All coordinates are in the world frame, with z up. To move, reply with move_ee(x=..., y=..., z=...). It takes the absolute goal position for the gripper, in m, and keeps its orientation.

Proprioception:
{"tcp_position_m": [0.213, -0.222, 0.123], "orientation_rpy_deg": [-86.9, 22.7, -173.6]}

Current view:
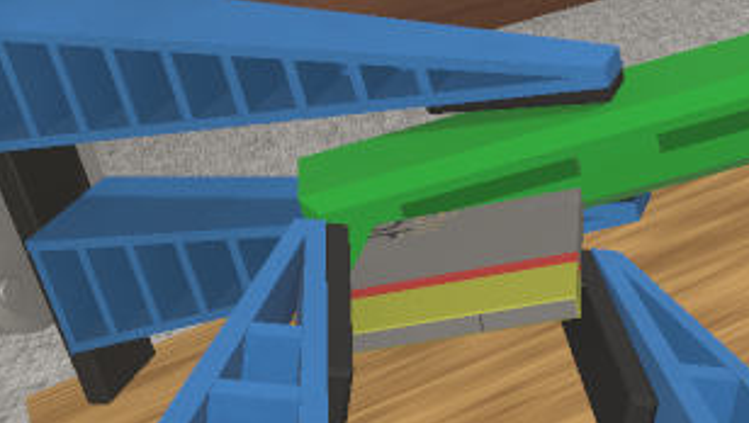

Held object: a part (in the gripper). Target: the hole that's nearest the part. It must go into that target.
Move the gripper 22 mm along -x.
move_ee(x=0.191, y=-0.222, z=0.123)
